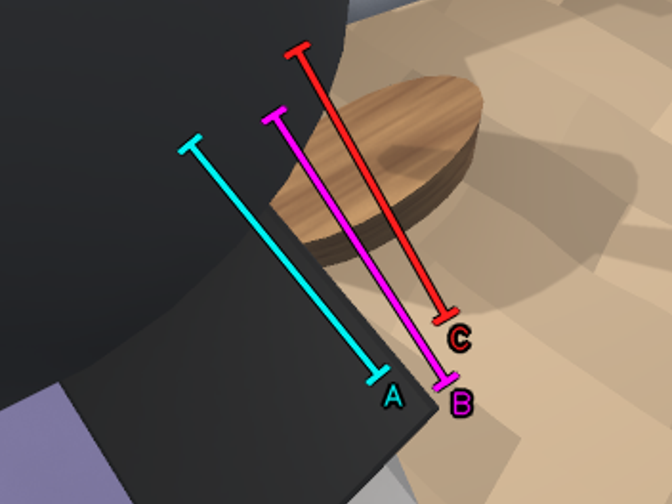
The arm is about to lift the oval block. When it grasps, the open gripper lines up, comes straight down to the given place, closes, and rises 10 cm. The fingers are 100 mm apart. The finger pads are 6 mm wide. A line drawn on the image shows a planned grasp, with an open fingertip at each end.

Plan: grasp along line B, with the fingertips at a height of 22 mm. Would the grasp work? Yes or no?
Yes
